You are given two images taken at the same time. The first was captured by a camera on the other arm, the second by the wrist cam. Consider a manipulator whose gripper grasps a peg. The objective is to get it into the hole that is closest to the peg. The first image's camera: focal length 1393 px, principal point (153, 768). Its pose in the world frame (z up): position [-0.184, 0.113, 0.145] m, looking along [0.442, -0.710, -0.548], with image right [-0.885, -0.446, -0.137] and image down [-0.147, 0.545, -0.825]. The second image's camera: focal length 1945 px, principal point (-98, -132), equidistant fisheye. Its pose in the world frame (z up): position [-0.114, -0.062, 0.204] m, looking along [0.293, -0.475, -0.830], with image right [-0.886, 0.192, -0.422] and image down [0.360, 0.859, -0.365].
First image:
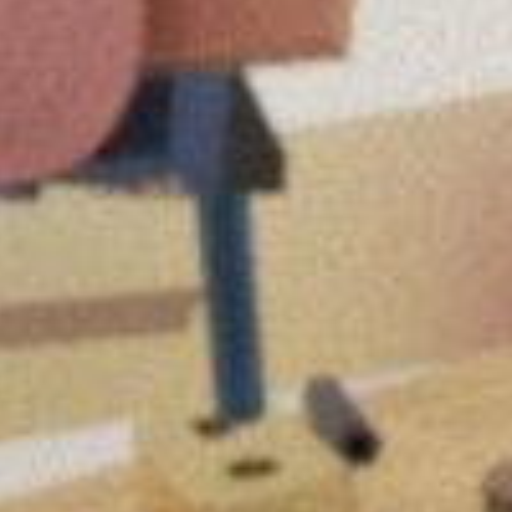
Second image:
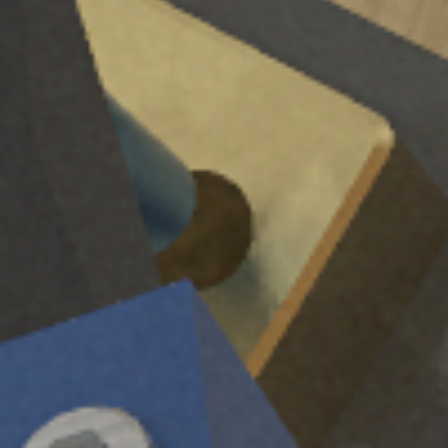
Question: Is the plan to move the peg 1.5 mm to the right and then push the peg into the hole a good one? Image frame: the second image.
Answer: Not yet. Tilt the peg's tail end 4.0° to the right and 6.8° toward the bottom of the picture, pivoting on its leading end. Then make that move, and slide it straight in.
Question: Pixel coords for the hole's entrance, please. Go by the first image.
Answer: (251, 468)
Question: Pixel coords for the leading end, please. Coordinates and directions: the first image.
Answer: (241, 422)
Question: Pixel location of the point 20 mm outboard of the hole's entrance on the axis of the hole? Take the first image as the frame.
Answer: (240, 362)
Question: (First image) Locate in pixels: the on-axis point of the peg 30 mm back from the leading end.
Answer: (226, 249)
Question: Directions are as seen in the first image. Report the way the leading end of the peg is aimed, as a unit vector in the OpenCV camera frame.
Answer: [0.11, 0.89, 0.43]
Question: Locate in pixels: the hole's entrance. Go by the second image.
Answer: (193, 230)
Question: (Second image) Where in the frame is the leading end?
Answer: (146, 207)
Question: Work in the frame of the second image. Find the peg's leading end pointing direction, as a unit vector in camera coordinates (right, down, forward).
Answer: [0.48, 0.46, 0.75]
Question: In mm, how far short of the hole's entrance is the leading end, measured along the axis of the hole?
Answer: 8.7 mm
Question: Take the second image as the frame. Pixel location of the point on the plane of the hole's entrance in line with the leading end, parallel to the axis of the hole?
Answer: (177, 228)
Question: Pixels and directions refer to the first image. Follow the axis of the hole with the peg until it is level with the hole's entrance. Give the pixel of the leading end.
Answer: (246, 466)
